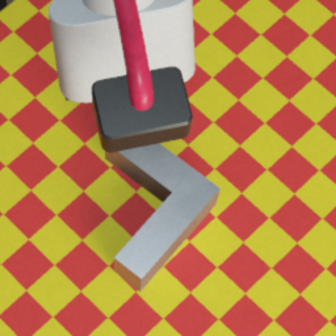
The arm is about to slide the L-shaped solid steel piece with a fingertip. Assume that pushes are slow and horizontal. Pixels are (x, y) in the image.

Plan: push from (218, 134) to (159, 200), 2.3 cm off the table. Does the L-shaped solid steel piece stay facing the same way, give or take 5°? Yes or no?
Yes
